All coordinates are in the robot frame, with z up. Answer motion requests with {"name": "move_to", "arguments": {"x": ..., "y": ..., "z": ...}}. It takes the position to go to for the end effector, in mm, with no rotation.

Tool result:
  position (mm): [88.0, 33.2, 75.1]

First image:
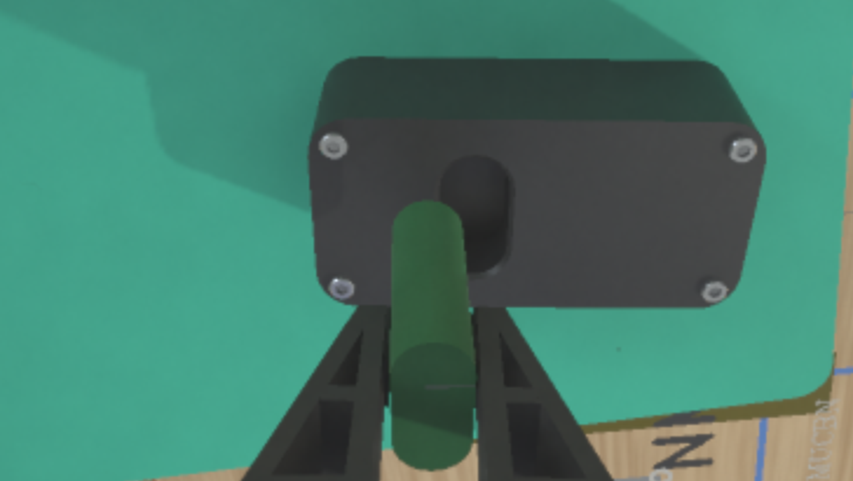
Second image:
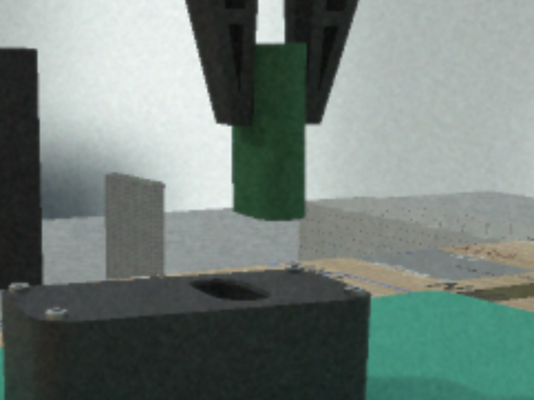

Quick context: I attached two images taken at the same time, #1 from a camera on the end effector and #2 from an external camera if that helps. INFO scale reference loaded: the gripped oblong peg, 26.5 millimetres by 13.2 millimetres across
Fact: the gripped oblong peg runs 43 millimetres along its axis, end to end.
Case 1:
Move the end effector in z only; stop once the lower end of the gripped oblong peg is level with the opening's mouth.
{"name": "move_to", "arguments": {"x": 88.0, "y": 33.2, "z": 55.2}}
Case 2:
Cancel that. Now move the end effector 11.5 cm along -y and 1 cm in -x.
{"name": "move_to", "arguments": {"x": 78.0, "y": -81.8, "z": 75.1}}
